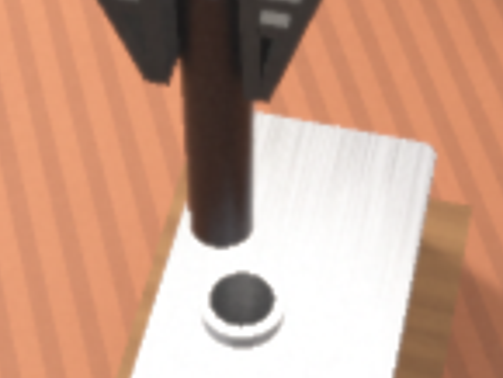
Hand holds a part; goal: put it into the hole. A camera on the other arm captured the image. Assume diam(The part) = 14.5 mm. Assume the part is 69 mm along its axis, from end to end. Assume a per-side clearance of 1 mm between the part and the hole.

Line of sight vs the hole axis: 34°
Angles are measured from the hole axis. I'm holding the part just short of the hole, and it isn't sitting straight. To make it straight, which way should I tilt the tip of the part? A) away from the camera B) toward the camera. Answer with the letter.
A
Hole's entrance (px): (242, 299)
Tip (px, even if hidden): (222, 230)
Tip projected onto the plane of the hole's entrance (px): (224, 289)
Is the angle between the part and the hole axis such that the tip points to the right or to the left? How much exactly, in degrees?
0°
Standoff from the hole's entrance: 23.3 mm
